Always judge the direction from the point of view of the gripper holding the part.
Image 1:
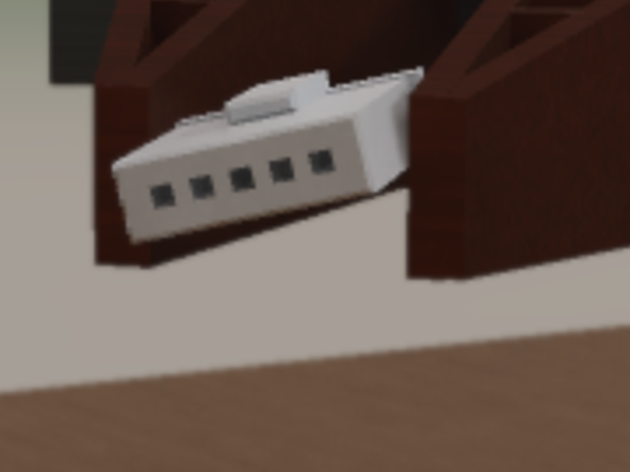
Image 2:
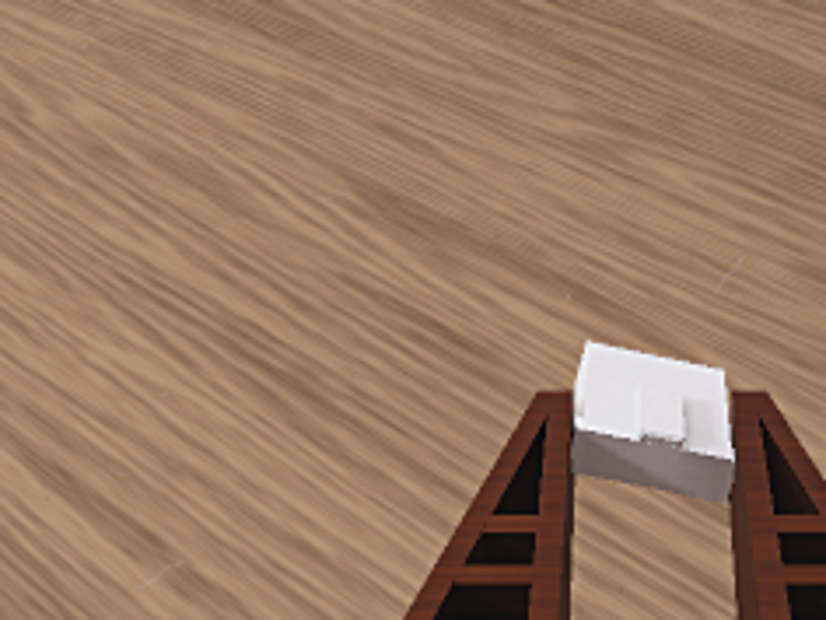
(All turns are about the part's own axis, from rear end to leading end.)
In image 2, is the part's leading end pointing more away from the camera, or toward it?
Away

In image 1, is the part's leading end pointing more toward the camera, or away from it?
Toward

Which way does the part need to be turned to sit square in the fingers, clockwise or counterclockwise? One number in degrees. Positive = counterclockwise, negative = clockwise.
+14
